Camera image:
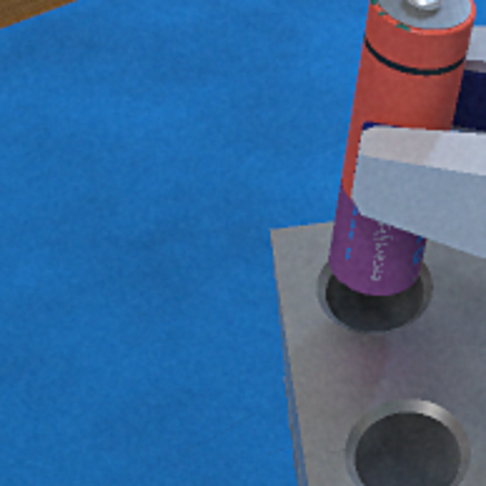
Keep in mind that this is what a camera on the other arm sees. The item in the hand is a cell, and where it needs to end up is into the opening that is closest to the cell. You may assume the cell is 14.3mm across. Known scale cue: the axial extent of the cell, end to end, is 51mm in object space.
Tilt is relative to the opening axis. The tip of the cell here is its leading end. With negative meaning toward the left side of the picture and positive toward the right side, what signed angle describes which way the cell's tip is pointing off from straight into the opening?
-9°

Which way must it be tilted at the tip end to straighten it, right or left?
right

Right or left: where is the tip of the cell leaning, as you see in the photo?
left

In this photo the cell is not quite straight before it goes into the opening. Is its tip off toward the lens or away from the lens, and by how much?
Toward the lens, 8°
